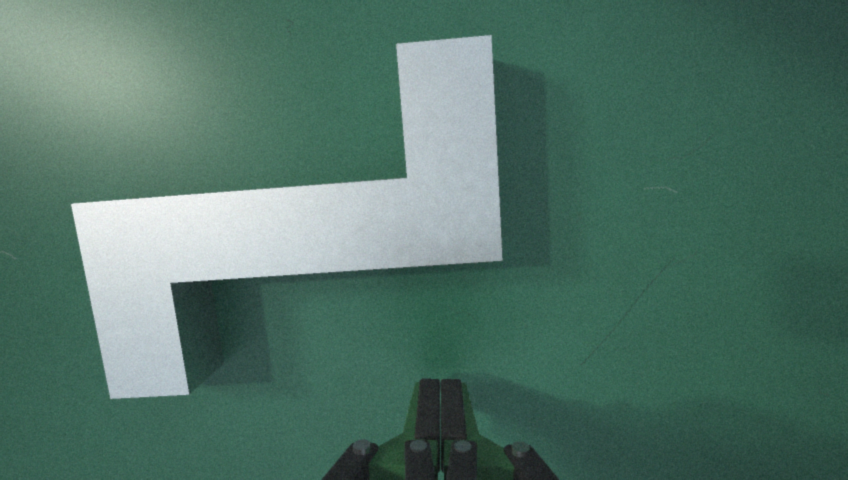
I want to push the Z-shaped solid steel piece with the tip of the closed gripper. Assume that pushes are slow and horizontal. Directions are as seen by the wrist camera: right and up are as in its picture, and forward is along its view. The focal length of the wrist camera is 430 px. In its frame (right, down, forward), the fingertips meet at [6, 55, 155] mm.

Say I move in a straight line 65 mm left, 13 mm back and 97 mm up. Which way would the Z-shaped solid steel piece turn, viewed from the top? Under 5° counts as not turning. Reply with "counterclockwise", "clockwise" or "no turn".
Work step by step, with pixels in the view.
The push goes from [440, 394] to [245, 113].
In the view, it goes mostly up.
The center of mass is at [297, 227].
The push's line passes right of the center of mass.
Pushing up, right of the center of mass, turns it counterclockwise.
Answer: counterclockwise
